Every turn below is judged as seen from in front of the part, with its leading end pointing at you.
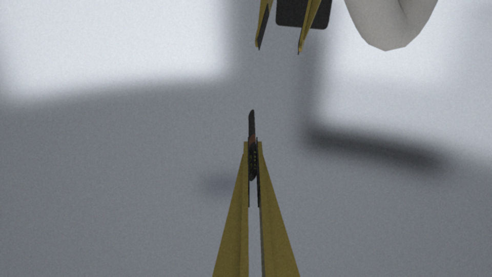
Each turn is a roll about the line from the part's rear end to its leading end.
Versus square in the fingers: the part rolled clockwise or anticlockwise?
Anticlockwise
